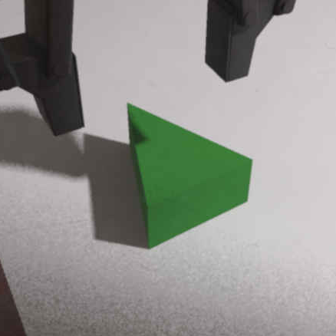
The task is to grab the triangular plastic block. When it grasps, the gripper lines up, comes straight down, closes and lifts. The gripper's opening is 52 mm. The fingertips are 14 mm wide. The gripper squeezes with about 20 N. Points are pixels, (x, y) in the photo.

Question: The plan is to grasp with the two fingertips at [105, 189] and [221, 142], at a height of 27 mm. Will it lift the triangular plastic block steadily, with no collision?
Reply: No
